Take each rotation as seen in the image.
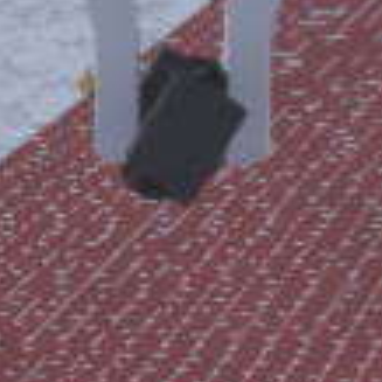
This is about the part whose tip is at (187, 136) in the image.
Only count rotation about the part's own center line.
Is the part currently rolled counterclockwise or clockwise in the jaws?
clockwise

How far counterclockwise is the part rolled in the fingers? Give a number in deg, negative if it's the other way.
-31.9
